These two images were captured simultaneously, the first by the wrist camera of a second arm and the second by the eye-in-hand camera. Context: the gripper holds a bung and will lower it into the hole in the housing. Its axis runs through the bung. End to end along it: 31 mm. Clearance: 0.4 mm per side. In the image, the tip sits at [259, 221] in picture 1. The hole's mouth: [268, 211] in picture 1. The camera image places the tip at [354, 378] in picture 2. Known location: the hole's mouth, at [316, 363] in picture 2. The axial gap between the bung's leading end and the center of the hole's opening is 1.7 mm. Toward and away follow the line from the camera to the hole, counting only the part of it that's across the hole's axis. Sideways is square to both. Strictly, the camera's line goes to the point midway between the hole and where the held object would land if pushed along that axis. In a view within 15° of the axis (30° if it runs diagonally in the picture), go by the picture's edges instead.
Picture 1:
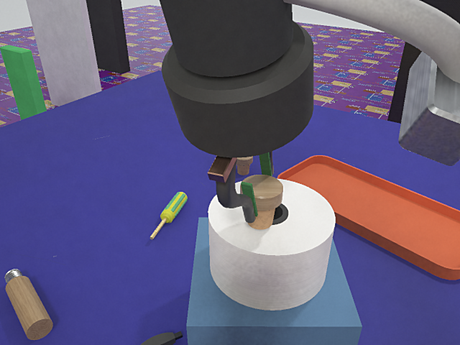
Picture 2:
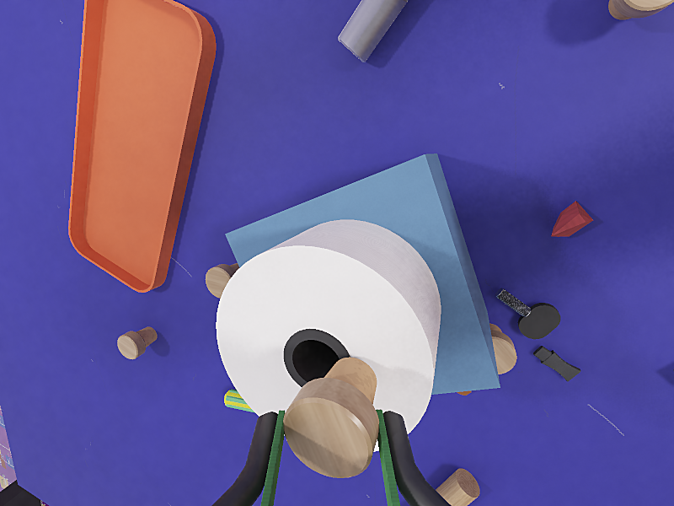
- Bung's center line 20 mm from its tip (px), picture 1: [261, 198]
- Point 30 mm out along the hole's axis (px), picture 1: [270, 176]
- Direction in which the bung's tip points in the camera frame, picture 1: [0.00, 0.86, 0.52]
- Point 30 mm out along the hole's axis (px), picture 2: [279, 418]
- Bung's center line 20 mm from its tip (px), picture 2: [336, 415]
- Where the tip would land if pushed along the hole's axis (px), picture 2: [355, 375]
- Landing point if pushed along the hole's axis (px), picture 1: [259, 223]

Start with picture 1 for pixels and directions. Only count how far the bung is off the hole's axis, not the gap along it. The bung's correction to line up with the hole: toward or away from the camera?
Away

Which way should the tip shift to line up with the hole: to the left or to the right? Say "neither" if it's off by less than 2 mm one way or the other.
Right
